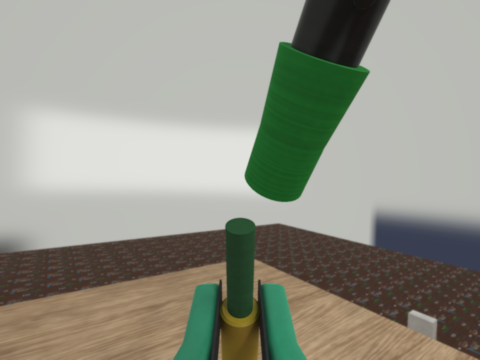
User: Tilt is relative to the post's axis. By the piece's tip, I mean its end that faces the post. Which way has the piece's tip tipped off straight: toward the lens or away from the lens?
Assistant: Away from the lens, by 10.7°.
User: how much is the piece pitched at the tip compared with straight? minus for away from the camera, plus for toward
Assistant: -10.7°
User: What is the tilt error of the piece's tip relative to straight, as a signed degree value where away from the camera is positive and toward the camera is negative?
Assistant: +10.7°
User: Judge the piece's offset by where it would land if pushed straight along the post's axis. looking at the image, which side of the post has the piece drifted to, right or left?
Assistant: right
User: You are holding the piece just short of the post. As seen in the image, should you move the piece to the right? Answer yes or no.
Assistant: No
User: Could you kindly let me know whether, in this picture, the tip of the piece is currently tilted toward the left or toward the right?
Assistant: The tip is tilted toward the left.
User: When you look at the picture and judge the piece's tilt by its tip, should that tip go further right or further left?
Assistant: The tip should go further right.
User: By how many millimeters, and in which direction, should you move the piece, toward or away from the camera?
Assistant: 17 mm toward the camera
